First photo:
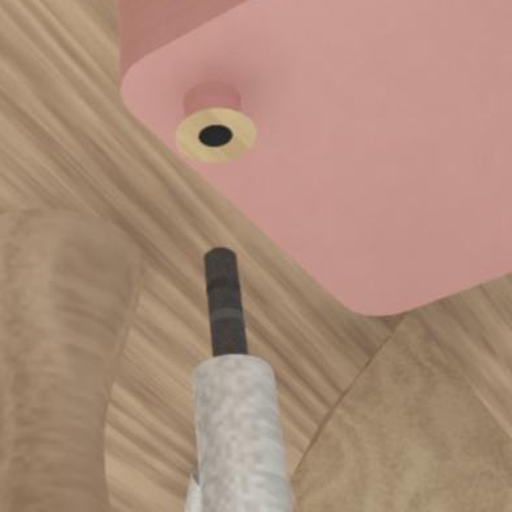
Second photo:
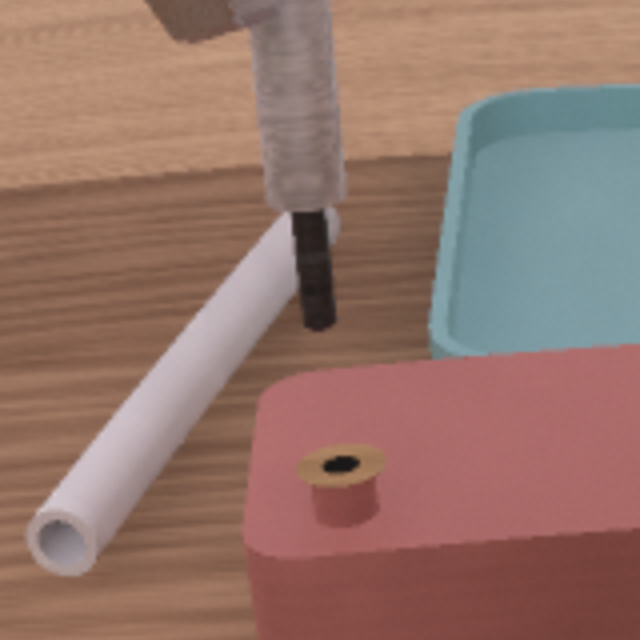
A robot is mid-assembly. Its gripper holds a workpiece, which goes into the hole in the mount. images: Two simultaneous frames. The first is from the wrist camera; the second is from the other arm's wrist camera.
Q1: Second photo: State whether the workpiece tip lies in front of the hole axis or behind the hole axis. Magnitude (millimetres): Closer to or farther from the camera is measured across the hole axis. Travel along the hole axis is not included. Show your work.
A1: The second photo: tip at [320, 326], hole at [341, 465]
The first photo: tip at [219, 253], hole at [215, 135]
Let g be the gap along the axis, d the offset away from the second photo's camera, and s the offset to the right in the second photo
s ≈ -0.5 mm
In the second photo it looks 14.2 mm out along the axis: 0.89 g + 0.46 d = 14.2
In the first photo it looks -1.0 mm across the axis (right is positive): 0.83 d + 0.56 s = -1.0
Solving: g = 16.4 mm, d = -0.9 mm
Answer: 0.9 mm in front
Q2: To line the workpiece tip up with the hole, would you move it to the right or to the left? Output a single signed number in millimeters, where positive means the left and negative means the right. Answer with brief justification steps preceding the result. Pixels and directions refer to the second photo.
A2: Tip at [320, 326], hole at [341, 465]
Gap along the axis ≈ 16.4 mm
Pushed straight in, it lands at [336, 469]
Its miss has a component of 5.0 px to the left
Scale that way ≈ 9.61 px/mm
Offset = 5.0 / 9.61 = 0.5 mm
Answer: -0.5
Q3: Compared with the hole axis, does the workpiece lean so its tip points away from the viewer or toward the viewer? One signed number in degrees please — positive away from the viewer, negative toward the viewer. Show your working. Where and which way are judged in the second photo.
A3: Tip at [320, 326]
30 mm back along its center line: [291, 43]
If it were straight, that would be at [291, 43]
The difference has a component of 0.0 px toward the viewer
At about 2.88 px/mm, that's 0.0 / 2.88 = 0.0 mm
Its rear end leans asin(0.0 / 30) = 0° that way
Answer: 0
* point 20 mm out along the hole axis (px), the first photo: [232, 281]
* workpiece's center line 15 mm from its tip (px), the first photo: [233, 385]
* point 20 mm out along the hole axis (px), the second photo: [321, 290]
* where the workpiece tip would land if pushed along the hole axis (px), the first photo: [207, 136]
